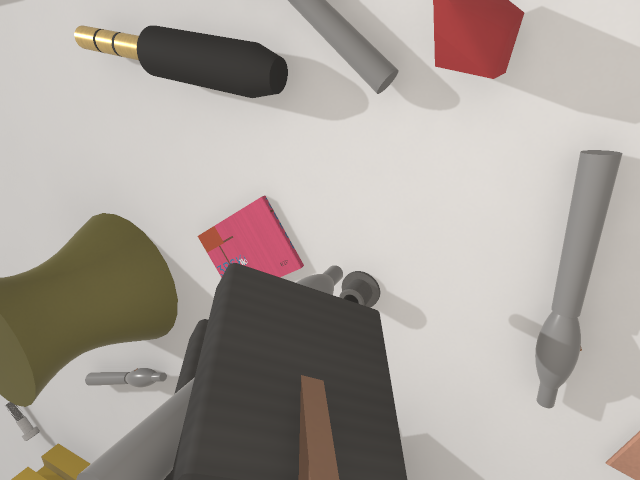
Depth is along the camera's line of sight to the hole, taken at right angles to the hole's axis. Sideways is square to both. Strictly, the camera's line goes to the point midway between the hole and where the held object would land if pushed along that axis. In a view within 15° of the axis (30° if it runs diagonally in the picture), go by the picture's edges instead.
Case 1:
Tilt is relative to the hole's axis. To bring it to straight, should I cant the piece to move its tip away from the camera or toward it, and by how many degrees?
Tip toward the camera, 3°
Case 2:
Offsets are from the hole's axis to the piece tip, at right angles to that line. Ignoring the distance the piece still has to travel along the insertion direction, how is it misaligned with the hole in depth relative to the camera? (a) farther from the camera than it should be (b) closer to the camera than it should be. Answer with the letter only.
b
